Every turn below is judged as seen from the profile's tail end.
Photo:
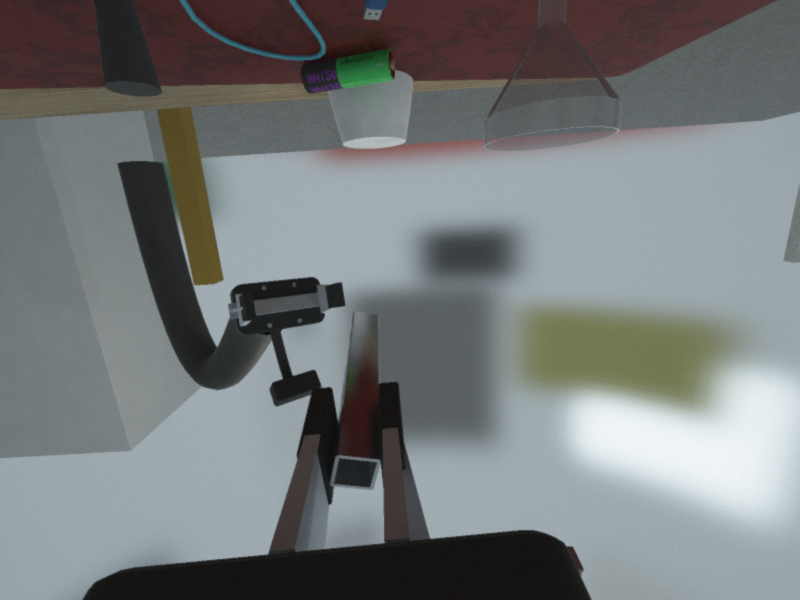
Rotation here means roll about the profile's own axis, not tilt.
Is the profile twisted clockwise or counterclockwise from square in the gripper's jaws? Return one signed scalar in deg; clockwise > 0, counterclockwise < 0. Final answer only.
16

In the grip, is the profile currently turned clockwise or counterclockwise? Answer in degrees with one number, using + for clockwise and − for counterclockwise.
16
